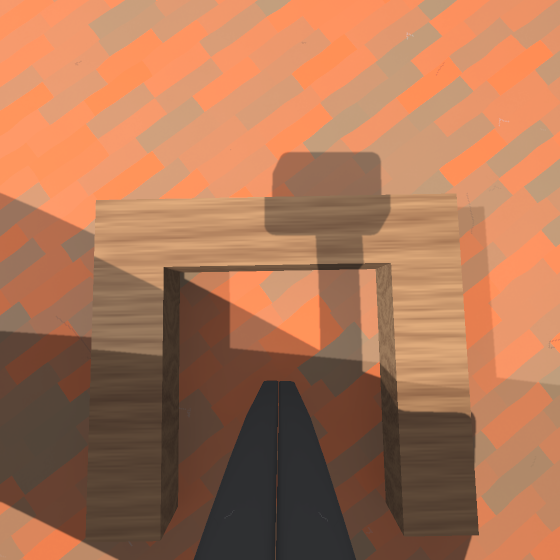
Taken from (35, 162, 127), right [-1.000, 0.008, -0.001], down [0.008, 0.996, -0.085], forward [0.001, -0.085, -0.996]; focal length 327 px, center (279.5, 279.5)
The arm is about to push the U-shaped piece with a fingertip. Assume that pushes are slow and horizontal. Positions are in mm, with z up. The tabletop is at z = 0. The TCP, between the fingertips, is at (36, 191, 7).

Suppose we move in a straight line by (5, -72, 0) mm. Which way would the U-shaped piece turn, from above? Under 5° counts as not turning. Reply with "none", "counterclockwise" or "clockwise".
none

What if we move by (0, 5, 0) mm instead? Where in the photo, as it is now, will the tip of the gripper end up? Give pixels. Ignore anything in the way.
(280, 405)
